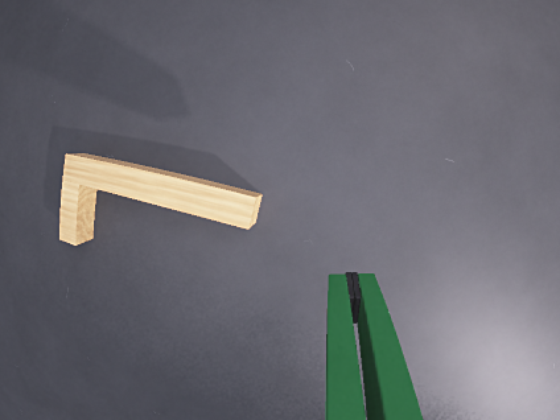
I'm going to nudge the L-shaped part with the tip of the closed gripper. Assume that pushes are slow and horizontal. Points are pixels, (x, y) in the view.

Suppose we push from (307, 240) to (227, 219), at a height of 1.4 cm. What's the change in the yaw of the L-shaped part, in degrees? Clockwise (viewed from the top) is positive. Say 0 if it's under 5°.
0
